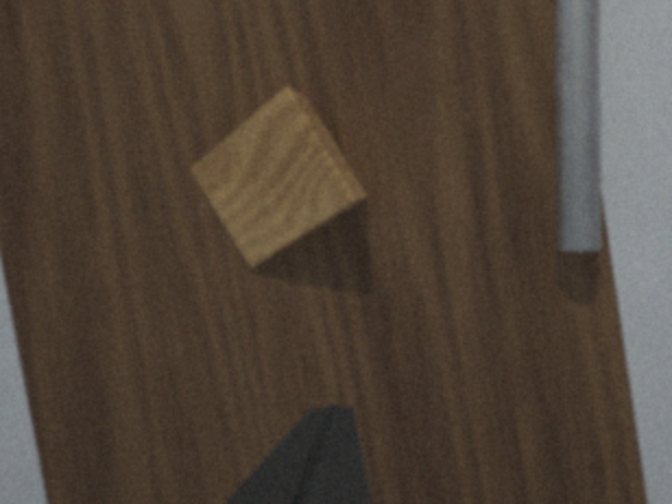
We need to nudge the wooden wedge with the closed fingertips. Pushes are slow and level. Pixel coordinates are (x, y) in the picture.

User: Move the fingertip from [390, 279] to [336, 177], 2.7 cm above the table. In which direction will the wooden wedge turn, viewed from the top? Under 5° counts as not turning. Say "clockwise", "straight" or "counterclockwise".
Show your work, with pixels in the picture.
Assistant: In the picture, it goes mostly up.
The center of mass is at [289, 172]. Projected to the push's height, it's at [281, 172].
The push's line passes right of the center of mass.
Pushing up, right of the center of mass, turns it counterclockwise.
Answer: counterclockwise
